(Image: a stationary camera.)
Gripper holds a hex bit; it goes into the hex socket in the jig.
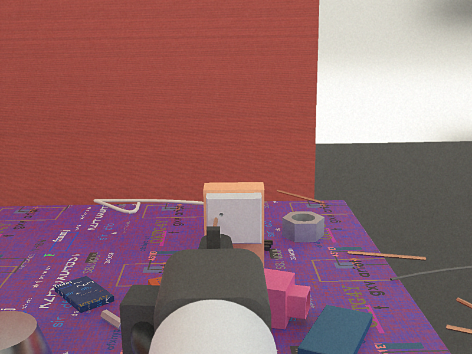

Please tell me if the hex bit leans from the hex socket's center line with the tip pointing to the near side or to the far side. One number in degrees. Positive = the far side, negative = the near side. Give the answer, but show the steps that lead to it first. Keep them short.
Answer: If it were straight, the hex bit would be seen about 20° from end-on
It's seen about 16° from end-on
Its rear end leans 20 - 16 = 4° to the near side, so its tip points to the far side
So: 4
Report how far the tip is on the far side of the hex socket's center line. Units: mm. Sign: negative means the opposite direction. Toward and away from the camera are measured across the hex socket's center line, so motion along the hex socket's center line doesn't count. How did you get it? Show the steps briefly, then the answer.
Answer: Tip at [216, 219], hex socket at [221, 214]
Gap along the axis ≈ 0.2 mm
Pushed straight in, it lands at [216, 219]
Its miss has a component of 4.8 px to the far side
Scale that way ≈ 1.09 px/mm
Offset = 4.8 / 1.09 = 4.4 mm
So: 4.4
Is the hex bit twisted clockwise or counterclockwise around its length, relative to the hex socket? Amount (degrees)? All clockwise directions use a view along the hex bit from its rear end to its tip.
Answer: Hard to tell from this view: probably between 21 deg clockwise and 41 deg counterclockwise. I'd look again from closer, or from another side.
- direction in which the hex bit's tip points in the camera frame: [0.00, -0.21, 0.98]
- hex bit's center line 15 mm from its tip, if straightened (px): [215, 225]
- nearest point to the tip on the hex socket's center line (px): [221, 214]
